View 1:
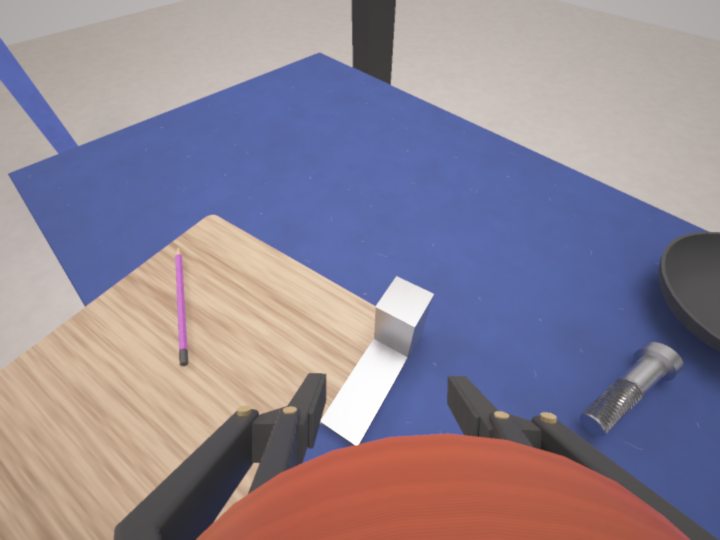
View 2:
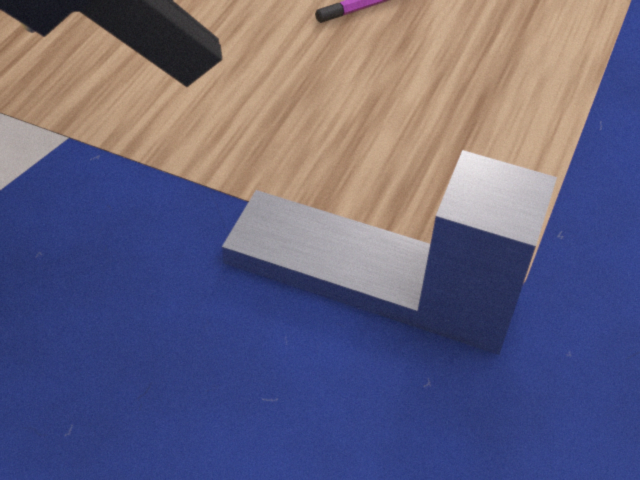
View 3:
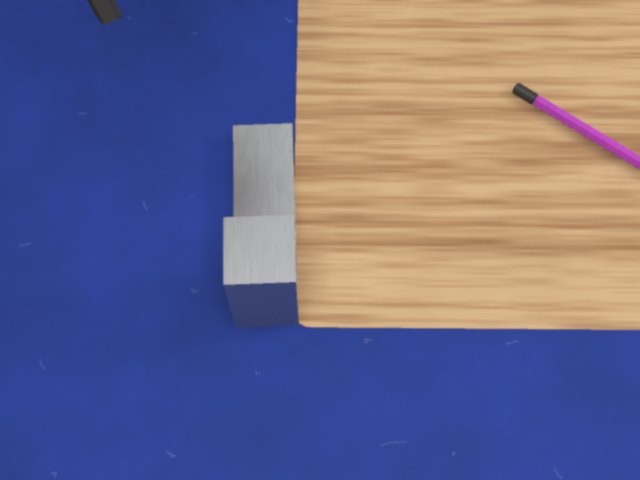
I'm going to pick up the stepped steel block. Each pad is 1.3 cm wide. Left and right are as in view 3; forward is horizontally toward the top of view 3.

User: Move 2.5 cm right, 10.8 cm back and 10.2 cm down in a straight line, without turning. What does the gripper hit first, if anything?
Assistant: The stepped steel block
